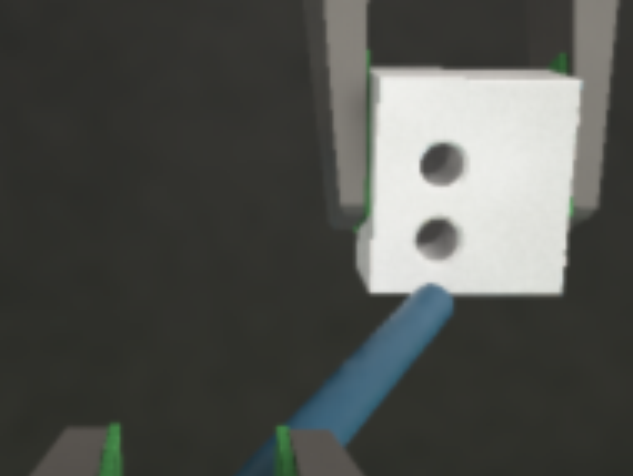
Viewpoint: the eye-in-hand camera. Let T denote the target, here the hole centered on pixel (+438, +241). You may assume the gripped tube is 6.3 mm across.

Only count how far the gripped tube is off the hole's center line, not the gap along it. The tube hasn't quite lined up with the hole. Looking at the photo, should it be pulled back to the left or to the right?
It should be pulled back to the right.
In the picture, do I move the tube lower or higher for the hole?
Move it higher in the picture.
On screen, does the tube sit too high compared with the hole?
No
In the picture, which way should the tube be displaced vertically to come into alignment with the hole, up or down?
Up
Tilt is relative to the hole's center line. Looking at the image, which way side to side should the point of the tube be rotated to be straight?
Left
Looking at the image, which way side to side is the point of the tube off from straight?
Right
